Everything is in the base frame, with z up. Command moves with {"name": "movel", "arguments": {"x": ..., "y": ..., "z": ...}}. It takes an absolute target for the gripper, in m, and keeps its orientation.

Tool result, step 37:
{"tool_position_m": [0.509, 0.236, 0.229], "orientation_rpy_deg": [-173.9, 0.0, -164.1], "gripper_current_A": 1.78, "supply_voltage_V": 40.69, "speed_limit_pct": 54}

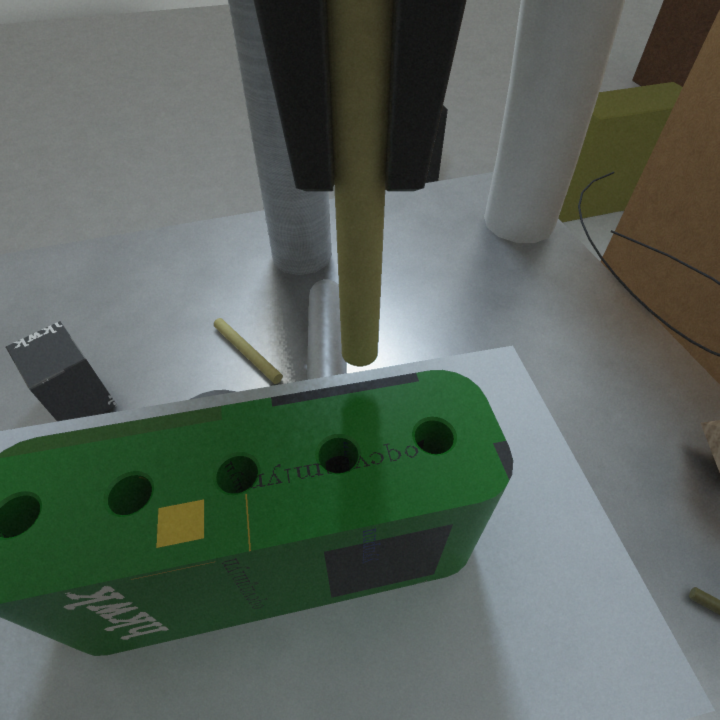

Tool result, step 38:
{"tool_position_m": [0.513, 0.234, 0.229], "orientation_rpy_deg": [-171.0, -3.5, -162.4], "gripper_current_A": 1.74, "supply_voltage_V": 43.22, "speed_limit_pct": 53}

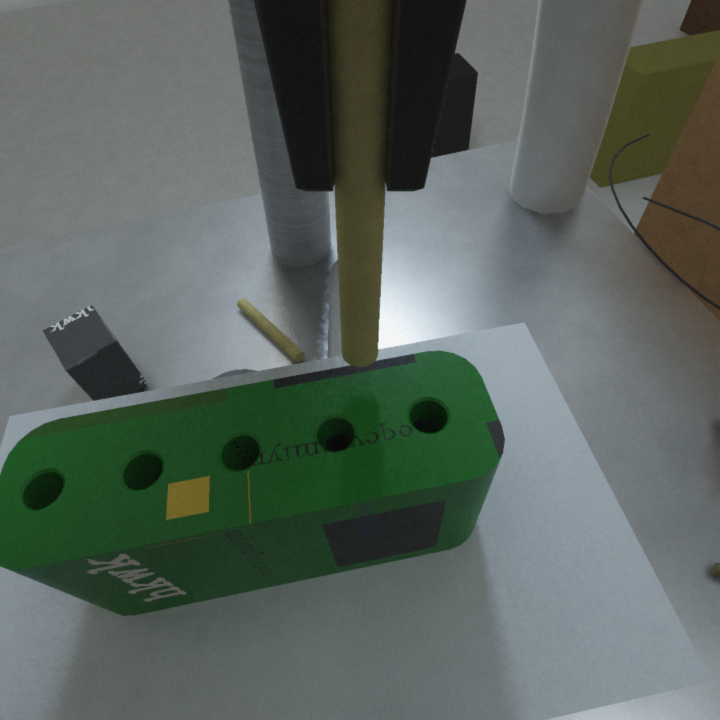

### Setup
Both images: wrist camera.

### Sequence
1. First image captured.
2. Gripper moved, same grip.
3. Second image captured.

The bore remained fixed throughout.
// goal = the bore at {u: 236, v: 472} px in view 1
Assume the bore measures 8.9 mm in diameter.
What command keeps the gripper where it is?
{"name": "movel", "arguments": {"x": 0.513, "y": 0.234, "z": 0.229}}

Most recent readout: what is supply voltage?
43.22 V
